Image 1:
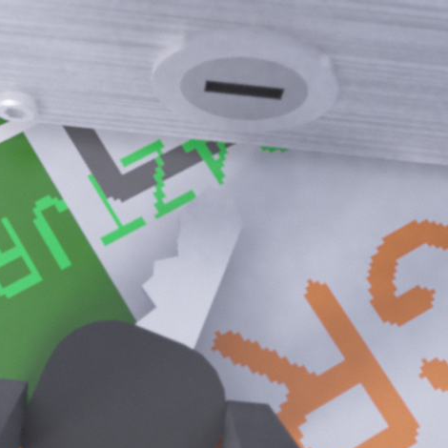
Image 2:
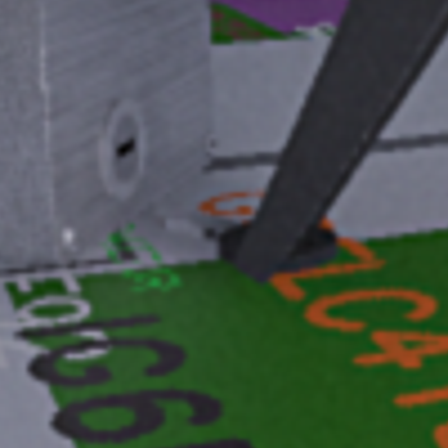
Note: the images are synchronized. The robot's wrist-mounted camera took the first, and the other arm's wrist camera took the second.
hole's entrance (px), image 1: (243, 89)

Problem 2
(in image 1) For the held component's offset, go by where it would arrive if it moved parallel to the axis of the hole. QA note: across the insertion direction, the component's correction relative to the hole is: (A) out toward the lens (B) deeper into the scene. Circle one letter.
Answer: A

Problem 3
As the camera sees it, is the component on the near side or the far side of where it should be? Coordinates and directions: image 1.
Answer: the far side
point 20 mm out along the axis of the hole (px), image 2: (215, 153)
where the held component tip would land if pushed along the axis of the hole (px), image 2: (127, 213)

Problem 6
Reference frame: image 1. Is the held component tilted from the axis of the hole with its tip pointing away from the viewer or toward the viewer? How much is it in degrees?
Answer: 2° toward

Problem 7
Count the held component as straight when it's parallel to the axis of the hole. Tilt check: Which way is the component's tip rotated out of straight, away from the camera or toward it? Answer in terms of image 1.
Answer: The tip is rotated 2° toward the camera.
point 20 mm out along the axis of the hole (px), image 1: (232, 255)

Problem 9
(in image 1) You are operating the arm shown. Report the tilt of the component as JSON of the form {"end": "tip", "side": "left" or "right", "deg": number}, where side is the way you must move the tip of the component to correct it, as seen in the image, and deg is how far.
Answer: {"end": "tip", "side": "left", "deg": 17}
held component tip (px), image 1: (218, 192)
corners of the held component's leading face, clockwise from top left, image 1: (209, 185), (229, 193), (227, 199), (207, 192)
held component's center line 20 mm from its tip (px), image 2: (235, 234)
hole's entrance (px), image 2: (125, 148)
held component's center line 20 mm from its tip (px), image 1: (158, 340)

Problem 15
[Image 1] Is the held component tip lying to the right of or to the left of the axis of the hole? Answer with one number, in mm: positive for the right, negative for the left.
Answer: -2.1

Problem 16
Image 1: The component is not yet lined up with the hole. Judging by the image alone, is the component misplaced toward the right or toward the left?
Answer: Toward the left
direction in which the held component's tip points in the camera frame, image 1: [0.37, -0.89, 0.27]
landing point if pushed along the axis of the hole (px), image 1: (222, 142)
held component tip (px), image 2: (158, 215)

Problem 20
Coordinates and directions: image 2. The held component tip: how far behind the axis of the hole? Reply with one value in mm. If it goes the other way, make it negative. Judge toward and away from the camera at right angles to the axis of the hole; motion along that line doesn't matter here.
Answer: 3.0
